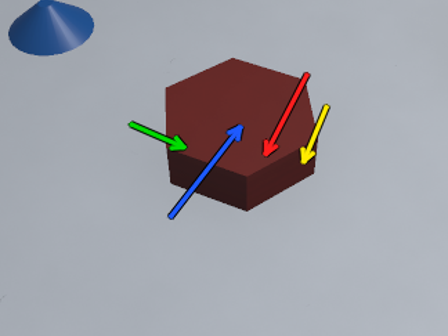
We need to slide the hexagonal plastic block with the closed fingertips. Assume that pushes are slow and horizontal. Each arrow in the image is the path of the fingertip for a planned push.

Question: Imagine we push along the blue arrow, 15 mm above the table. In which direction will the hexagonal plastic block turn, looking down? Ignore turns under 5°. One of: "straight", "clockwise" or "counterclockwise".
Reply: straight
